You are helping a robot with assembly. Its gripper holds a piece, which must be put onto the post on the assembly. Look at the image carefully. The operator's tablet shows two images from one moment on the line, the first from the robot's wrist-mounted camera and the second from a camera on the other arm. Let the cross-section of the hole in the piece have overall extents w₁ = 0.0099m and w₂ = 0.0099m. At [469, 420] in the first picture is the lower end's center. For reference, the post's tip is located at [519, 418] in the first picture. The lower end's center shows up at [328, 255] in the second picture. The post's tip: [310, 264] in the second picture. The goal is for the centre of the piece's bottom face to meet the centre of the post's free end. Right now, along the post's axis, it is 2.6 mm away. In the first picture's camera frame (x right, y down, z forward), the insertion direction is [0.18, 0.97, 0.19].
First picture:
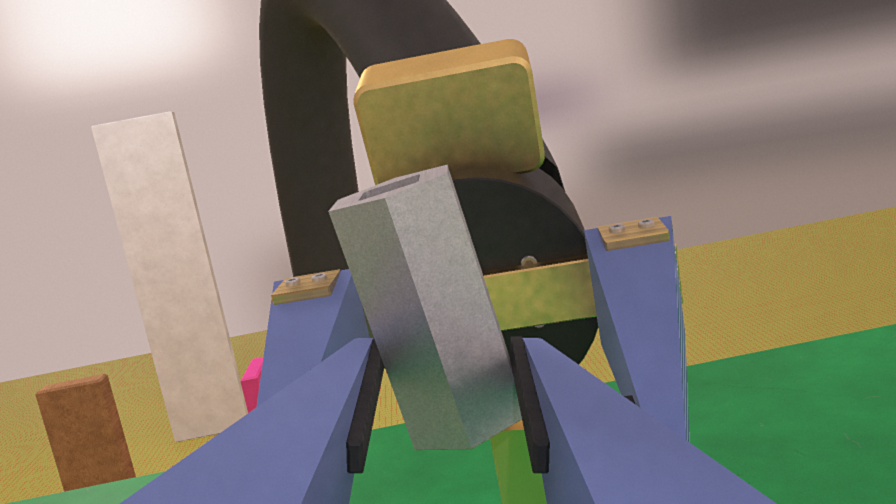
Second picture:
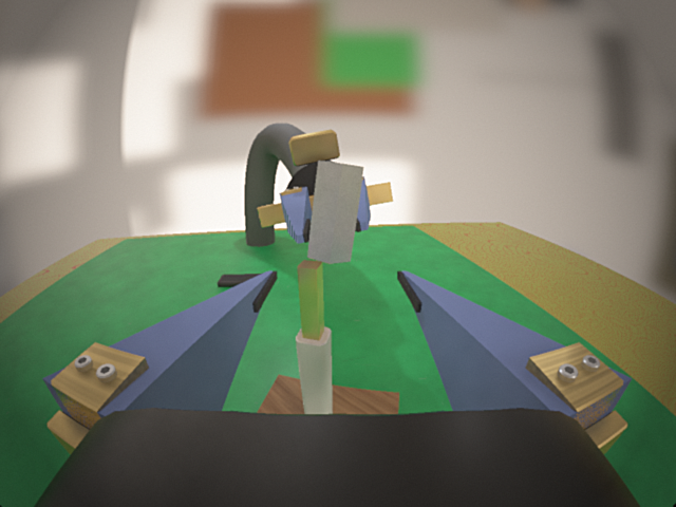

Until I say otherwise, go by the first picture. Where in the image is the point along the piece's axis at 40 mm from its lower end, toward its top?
[394, 200]
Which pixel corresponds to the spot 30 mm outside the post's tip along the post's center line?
[490, 253]
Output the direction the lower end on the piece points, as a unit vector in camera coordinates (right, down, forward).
[0.31, 0.93, 0.21]
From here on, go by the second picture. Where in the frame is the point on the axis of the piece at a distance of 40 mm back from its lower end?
[339, 168]
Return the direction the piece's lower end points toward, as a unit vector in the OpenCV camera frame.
[-0.13, 0.96, 0.26]
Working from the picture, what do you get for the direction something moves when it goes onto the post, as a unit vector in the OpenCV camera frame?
[0.00, 0.95, 0.30]
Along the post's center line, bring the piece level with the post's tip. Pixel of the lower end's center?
[328, 261]
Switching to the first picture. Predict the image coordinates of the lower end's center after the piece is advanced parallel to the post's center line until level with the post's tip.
[472, 434]
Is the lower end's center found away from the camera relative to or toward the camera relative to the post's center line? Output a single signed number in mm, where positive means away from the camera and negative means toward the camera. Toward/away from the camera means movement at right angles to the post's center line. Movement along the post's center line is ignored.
-3.3
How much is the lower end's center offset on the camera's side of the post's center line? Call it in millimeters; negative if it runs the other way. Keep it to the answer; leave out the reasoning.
+3.3
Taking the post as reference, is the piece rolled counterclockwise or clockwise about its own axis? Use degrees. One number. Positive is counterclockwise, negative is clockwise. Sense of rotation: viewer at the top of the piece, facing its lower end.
+16
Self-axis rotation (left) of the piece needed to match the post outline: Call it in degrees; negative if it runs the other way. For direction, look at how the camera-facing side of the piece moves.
+16
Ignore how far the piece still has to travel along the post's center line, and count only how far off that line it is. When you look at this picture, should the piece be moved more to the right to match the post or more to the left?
right
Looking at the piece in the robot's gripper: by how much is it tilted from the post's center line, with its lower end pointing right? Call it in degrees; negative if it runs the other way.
+8
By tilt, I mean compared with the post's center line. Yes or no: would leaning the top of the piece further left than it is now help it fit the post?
no
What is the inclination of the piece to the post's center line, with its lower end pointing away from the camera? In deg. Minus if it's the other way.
+1
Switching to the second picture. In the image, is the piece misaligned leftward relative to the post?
No
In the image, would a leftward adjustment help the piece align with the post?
Yes
